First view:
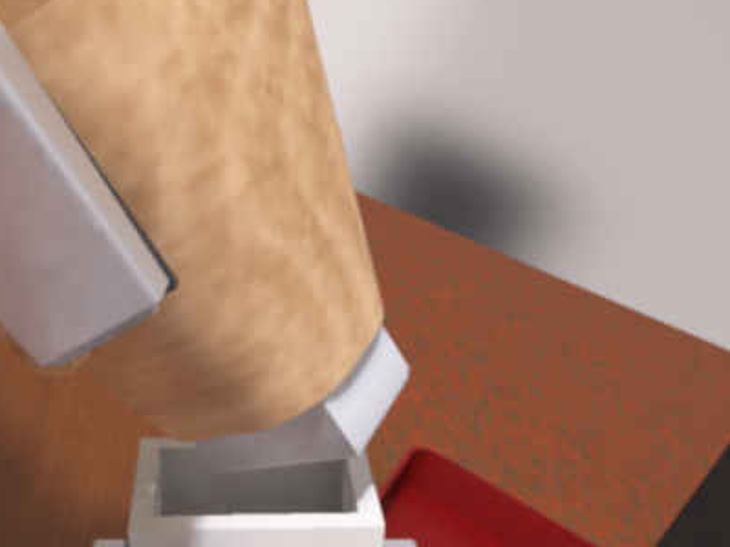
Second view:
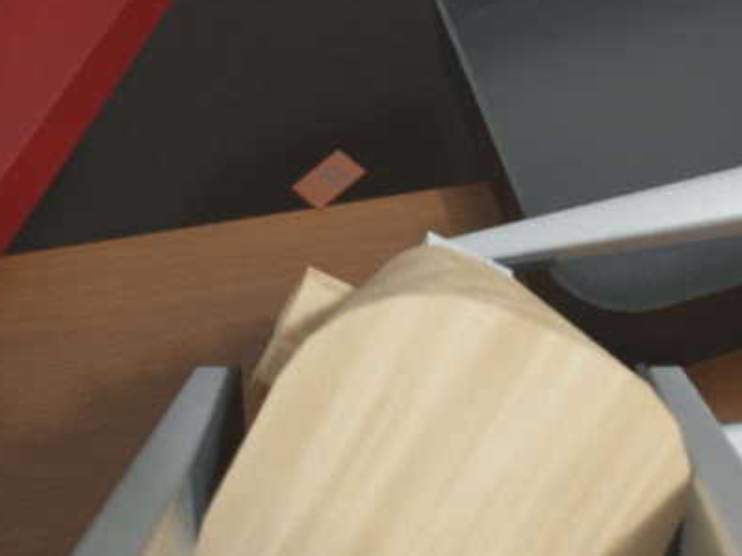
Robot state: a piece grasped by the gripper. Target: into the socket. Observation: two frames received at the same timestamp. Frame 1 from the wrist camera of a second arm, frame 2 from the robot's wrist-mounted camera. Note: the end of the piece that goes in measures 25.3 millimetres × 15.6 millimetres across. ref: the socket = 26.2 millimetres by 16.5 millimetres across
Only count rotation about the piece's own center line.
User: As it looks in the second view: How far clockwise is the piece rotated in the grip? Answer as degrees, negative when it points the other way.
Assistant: 27
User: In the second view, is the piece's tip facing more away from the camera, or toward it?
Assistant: away
